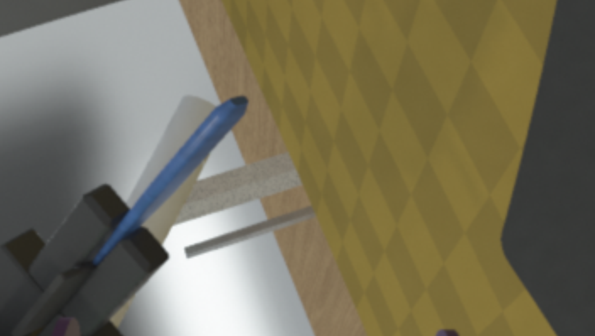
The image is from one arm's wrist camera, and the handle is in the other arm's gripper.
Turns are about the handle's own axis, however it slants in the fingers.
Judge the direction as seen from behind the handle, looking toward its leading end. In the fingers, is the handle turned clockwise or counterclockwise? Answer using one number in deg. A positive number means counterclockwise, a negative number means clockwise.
8
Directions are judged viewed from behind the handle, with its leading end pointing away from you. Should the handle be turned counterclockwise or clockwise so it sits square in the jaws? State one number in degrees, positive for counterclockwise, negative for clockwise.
-8
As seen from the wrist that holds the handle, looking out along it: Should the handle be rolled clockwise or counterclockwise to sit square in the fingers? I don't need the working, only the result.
Clockwise
